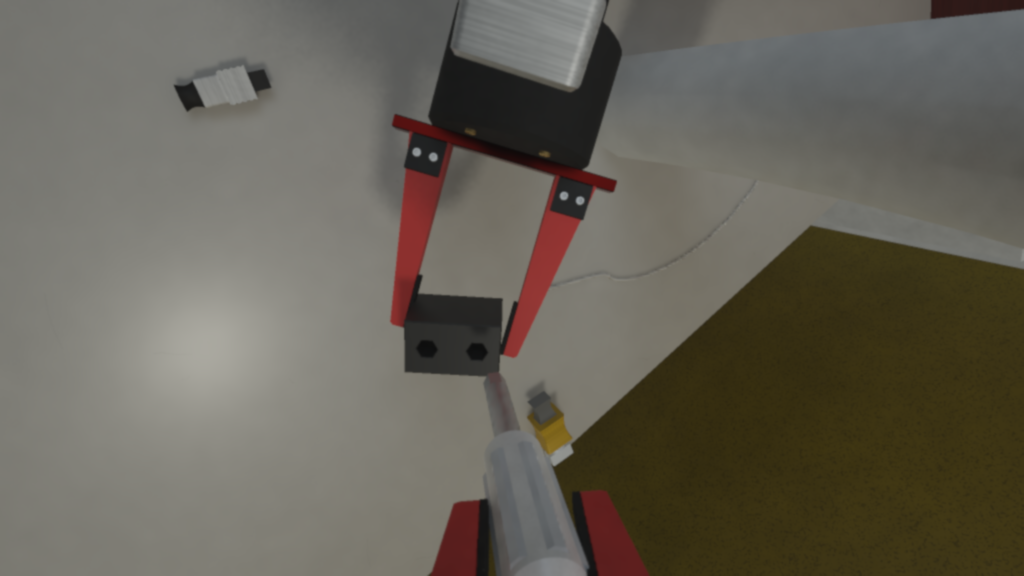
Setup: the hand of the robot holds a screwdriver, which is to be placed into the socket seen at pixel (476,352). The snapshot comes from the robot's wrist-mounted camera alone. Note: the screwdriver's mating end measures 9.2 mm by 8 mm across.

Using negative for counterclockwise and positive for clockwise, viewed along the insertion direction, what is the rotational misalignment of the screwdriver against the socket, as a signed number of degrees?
-8°
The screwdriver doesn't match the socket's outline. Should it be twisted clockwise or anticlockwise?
clockwise
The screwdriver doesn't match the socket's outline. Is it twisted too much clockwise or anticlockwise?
anticlockwise
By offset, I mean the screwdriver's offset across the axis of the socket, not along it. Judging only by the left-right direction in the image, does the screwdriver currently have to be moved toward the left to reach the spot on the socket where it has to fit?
Yes
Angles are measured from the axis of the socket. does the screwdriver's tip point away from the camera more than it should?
yes
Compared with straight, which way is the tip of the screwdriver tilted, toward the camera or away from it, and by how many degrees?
Away from the camera, 3°
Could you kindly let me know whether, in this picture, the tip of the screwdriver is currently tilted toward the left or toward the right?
The tip is tilted toward the left.
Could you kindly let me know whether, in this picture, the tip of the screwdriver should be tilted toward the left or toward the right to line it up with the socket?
The tip should be tilted toward the right.
